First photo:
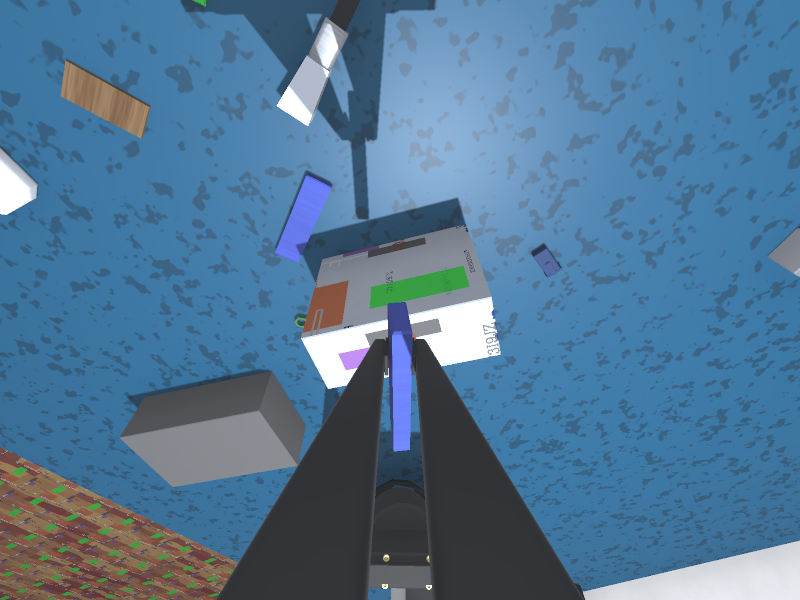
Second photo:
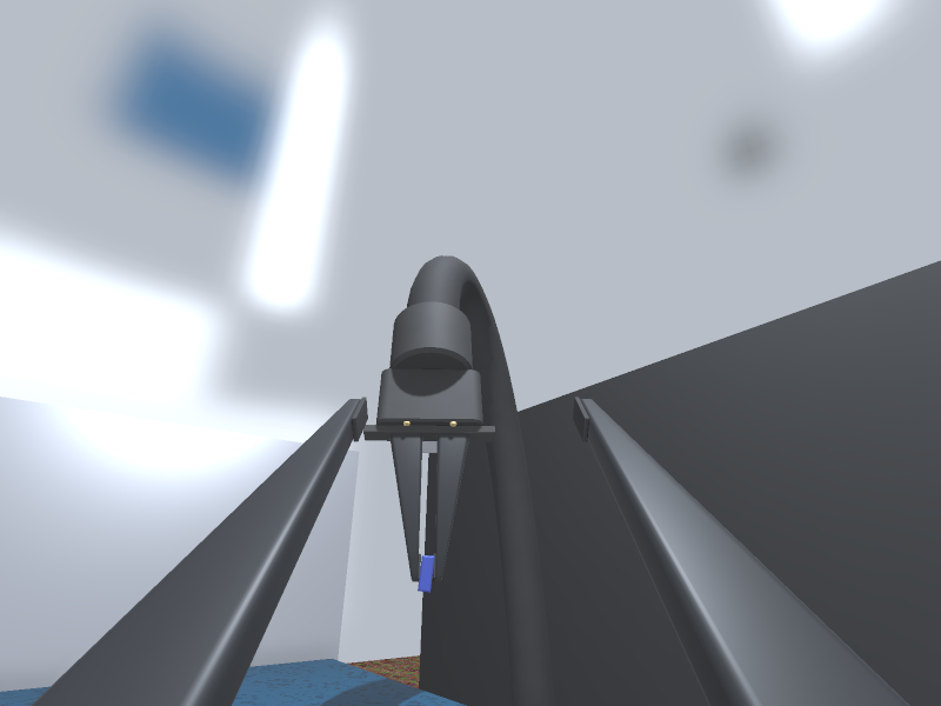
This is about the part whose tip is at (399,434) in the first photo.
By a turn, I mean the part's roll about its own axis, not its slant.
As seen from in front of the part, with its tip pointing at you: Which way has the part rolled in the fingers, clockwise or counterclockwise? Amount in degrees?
6° clockwise
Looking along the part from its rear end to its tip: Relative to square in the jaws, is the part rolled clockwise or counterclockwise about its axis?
Counterclockwise
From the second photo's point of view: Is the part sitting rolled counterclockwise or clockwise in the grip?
Clockwise
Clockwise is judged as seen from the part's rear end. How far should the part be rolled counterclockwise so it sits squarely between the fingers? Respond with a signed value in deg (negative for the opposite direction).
-6
